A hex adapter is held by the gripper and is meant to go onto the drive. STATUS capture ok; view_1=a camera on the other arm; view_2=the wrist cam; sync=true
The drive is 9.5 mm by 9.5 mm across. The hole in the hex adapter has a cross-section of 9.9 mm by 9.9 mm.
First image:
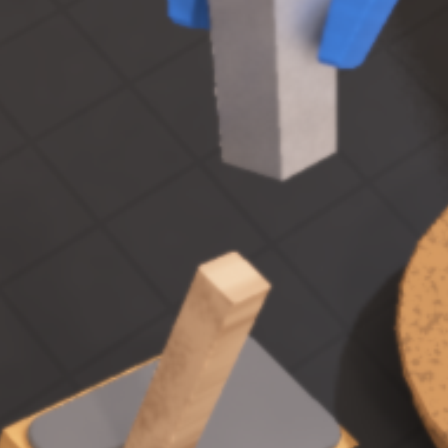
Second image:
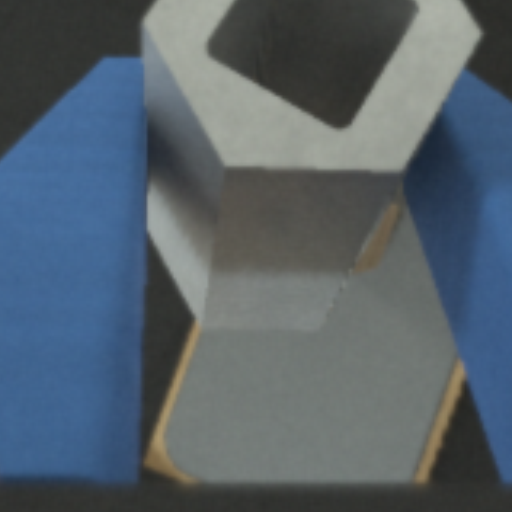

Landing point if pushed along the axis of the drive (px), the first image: x=218, y=269
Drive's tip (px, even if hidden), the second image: x=291, y=231
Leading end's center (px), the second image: x=260, y=231
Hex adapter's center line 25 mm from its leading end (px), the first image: x=270, y=11
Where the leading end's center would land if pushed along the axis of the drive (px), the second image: x=318, y=227
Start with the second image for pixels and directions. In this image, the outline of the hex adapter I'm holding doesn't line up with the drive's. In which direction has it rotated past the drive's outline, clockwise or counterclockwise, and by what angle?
Clockwise, 9°.
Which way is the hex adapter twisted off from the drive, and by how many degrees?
Clockwise, 9°
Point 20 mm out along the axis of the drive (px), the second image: x=251, y=234
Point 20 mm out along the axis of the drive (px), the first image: x=273, y=189
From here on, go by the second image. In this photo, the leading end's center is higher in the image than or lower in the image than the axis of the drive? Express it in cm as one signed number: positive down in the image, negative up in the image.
-0.04
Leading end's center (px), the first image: x=276, y=134
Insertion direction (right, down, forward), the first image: [-0.33, 0.64, 0.69]
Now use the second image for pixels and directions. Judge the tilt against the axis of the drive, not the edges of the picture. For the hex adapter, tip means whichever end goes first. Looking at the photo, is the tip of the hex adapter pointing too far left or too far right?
It's pointing too far left.
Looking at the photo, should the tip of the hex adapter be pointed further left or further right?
It should be pointed further right.
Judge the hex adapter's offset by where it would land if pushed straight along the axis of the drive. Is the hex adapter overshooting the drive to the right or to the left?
right
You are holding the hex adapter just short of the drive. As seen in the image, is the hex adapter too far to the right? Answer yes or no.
Yes
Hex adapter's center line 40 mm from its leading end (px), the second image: x=302, y=68
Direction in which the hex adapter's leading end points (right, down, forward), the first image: [0.04, 0.57, 0.82]
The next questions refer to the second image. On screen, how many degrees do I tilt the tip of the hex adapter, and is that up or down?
16°, up
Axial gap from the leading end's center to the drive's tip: 2.99 cm
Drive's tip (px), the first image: x=234, y=276
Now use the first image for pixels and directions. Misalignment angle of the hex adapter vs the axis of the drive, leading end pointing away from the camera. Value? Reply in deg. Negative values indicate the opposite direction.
14
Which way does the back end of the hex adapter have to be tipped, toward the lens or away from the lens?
Away from the lens
